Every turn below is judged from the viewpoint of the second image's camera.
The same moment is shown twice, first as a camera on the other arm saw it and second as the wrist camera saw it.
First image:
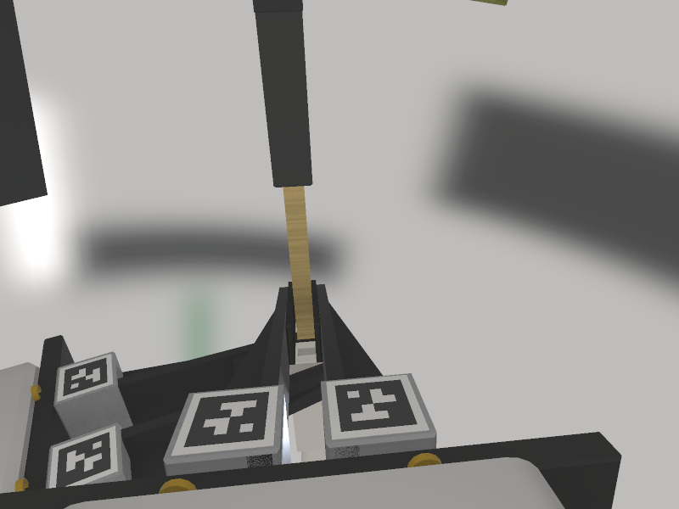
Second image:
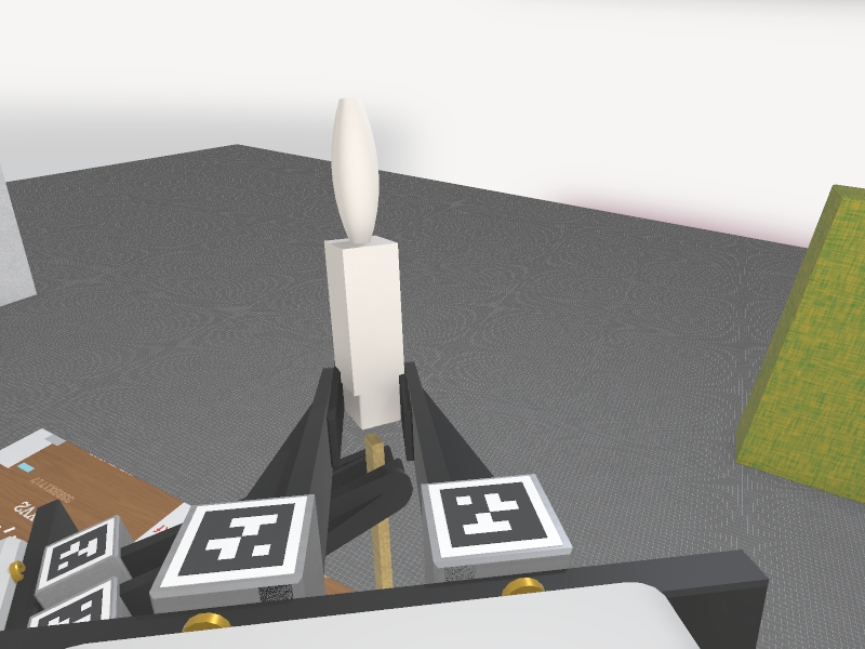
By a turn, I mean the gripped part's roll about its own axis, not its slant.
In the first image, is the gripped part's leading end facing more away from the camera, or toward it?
toward
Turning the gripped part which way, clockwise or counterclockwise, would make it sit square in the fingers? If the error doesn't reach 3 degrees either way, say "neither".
clockwise
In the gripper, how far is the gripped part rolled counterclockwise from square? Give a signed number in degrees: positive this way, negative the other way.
21
